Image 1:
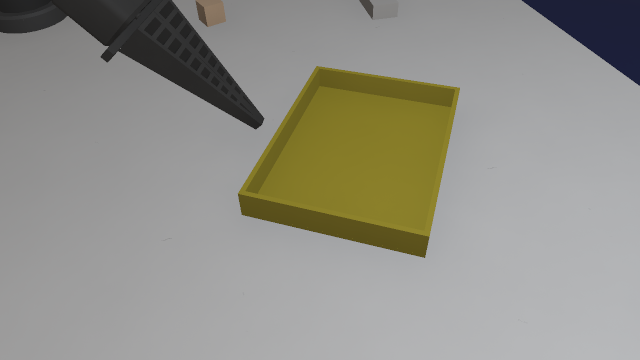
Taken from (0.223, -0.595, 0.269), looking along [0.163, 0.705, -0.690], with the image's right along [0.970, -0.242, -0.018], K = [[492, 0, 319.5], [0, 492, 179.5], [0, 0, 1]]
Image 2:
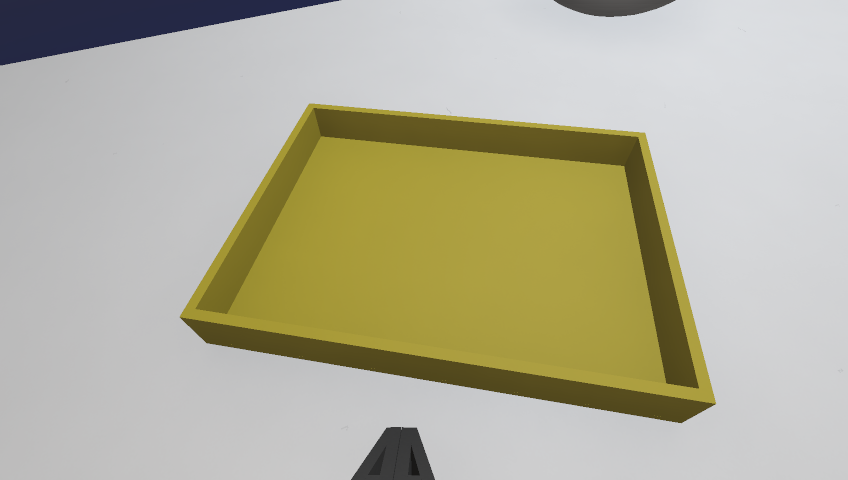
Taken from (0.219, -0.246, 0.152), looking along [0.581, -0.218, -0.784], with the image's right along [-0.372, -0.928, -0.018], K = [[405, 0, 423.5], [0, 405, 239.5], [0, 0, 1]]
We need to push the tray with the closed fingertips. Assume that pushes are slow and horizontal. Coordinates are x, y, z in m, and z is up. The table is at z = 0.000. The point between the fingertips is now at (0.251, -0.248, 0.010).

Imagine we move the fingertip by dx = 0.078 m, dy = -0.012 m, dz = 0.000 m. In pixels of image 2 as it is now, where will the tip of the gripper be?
(368, 250)

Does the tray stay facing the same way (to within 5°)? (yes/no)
no
